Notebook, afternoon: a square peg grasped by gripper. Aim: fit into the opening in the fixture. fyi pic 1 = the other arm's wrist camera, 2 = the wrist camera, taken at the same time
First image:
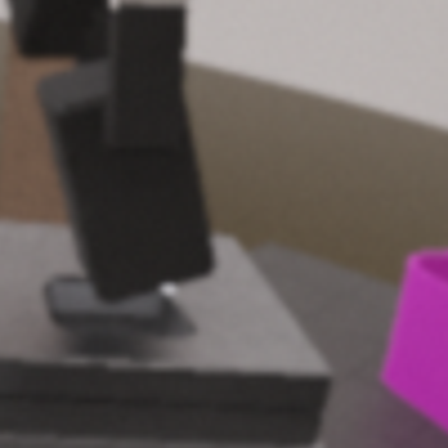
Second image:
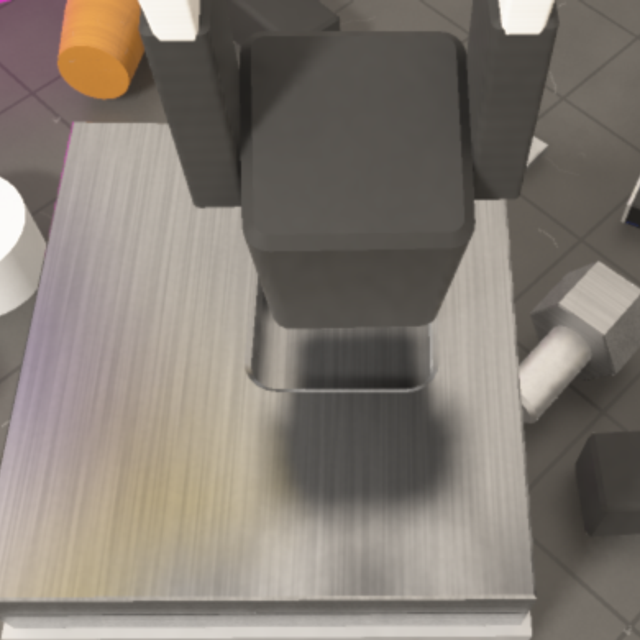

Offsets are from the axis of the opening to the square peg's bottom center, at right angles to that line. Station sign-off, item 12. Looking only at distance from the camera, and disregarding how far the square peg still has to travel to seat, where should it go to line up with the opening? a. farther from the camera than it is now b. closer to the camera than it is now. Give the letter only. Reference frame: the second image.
b
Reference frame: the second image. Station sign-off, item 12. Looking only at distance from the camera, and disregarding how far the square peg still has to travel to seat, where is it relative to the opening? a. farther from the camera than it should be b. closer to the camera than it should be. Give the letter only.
a
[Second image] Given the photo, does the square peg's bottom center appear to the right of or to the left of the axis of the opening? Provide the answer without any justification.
Right
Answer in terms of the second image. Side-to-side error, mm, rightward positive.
1.8 mm
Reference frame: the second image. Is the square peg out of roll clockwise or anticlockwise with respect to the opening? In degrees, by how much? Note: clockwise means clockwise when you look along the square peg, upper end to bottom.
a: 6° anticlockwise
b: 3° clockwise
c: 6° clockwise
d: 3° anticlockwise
d
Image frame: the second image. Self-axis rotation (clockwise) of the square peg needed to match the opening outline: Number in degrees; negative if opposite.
3
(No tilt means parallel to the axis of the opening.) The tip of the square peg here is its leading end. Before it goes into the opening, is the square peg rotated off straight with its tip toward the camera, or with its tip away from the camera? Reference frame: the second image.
It's rotated with its tip away from the camera.
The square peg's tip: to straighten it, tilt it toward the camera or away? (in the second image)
Toward, by 19°.
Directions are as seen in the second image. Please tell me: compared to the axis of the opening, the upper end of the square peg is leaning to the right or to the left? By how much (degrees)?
1° right
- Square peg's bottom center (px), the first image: (146, 268)
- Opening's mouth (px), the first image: (116, 305)
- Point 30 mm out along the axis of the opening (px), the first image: (137, 141)
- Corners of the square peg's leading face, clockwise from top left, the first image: (83, 261), (183, 234), (213, 276), (105, 305)
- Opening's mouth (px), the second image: (343, 308)
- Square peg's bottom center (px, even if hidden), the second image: (353, 249)
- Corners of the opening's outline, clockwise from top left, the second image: (260, 235), (429, 237), (433, 386), (248, 386)
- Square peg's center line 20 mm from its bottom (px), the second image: (355, 194)
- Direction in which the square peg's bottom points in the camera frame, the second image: [-0.07, 0.14, 0.99]
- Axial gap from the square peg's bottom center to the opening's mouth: 7.9 mm
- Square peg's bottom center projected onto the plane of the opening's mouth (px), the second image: (355, 283)
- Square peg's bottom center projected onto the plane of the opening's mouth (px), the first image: (140, 309)
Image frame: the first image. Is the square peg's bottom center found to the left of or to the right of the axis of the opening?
Right
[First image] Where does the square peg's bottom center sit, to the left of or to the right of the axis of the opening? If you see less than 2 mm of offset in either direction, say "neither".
Right
